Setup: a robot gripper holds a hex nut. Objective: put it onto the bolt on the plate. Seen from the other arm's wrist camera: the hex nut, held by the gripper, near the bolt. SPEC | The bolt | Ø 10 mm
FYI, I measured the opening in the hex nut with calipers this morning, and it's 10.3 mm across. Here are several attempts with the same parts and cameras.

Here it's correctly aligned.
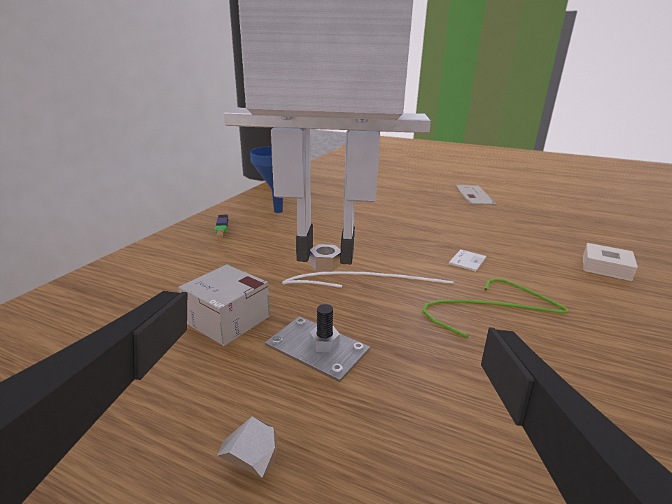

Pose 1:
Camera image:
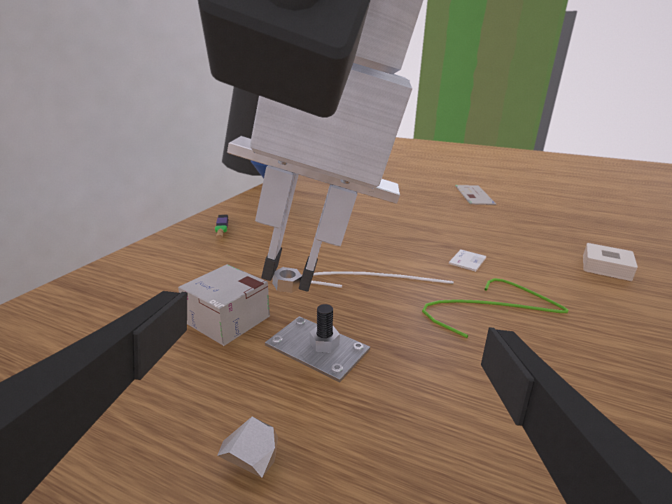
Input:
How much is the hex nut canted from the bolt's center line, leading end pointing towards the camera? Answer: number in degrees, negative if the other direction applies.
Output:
-1
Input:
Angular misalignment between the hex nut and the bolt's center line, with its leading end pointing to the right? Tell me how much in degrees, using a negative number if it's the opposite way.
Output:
-5
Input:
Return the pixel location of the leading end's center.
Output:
[286, 285]
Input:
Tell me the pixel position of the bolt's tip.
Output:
[325, 308]
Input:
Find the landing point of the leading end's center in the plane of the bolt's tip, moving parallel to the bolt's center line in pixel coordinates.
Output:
[286, 289]
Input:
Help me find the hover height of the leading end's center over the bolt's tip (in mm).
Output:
3 mm

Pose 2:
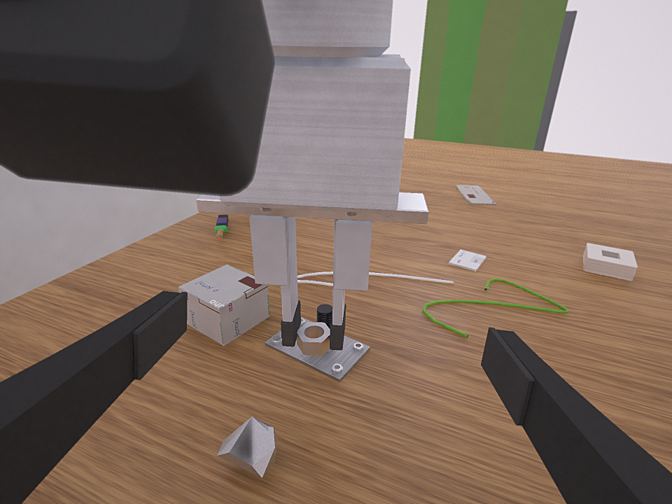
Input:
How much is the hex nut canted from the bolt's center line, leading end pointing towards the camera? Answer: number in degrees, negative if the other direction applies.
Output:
-1
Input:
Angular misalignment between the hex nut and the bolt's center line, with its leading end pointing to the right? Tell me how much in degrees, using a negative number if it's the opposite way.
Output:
2
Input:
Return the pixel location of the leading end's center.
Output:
[314, 345]
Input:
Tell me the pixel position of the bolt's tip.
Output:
[325, 308]
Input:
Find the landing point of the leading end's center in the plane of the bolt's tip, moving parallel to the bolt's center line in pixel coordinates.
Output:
[314, 345]
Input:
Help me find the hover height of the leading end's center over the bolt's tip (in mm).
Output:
0 mm

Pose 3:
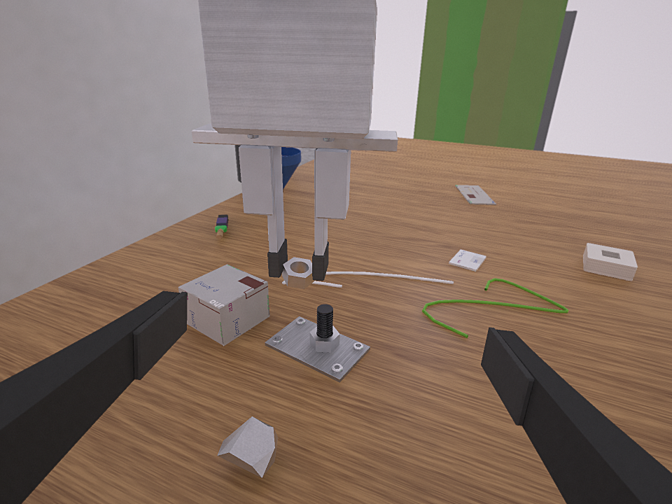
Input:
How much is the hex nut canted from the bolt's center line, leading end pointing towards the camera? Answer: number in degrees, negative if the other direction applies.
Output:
-11
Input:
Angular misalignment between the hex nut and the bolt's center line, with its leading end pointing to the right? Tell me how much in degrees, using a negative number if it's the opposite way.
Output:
-6
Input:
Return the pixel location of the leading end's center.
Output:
[298, 278]
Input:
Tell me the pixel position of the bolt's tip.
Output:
[325, 308]
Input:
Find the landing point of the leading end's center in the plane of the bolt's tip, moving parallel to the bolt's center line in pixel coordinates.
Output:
[299, 311]
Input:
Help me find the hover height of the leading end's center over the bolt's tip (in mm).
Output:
22 mm

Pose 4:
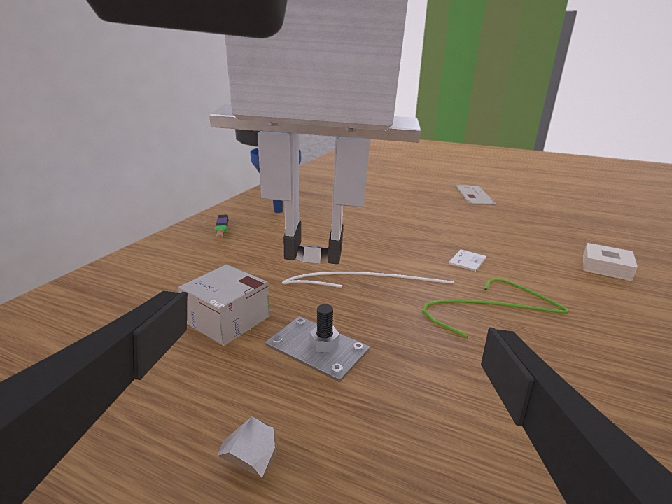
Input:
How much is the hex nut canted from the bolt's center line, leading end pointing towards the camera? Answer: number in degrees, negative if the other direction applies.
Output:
21
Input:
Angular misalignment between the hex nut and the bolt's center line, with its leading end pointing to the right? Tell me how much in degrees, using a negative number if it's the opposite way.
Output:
-4
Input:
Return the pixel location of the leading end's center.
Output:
[313, 261]
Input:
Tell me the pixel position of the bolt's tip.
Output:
[325, 308]
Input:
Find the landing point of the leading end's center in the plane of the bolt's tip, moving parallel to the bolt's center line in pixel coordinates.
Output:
[313, 307]
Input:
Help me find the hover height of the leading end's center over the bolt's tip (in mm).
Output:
30 mm

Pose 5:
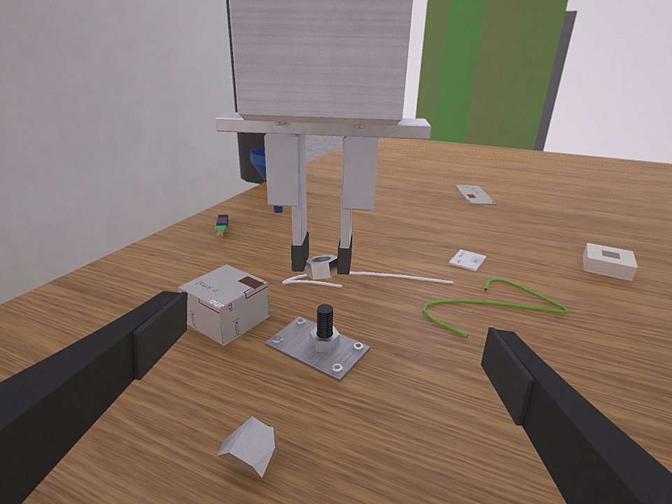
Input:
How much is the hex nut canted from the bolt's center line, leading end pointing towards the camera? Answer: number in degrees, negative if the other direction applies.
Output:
12
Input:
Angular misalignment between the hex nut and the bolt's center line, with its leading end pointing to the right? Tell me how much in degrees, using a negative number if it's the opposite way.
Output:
9
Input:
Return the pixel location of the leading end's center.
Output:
[323, 274]
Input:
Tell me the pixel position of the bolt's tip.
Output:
[325, 308]
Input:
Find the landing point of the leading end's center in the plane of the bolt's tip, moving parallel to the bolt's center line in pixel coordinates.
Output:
[323, 318]
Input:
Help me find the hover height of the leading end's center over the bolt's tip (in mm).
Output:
29 mm

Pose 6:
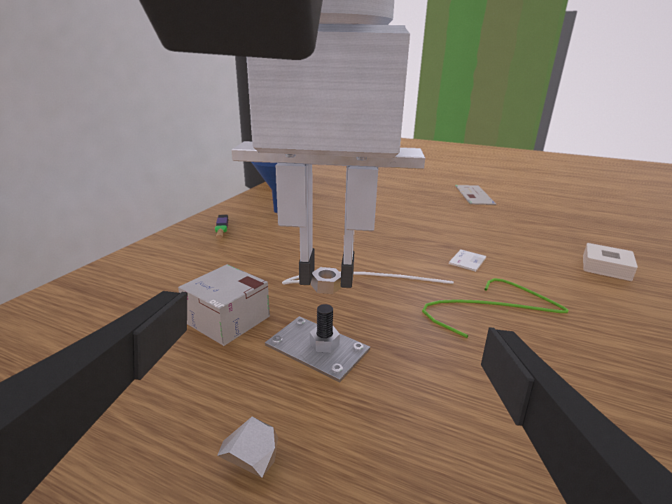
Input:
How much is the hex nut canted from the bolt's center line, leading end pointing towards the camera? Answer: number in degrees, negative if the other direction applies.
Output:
0
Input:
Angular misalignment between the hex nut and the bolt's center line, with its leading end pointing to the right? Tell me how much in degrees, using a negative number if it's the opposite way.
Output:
-2
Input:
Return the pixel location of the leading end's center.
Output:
[326, 286]
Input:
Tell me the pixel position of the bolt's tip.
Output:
[325, 308]
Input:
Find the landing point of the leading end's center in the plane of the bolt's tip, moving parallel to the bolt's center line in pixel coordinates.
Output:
[326, 303]
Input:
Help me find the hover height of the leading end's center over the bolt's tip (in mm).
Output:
12 mm
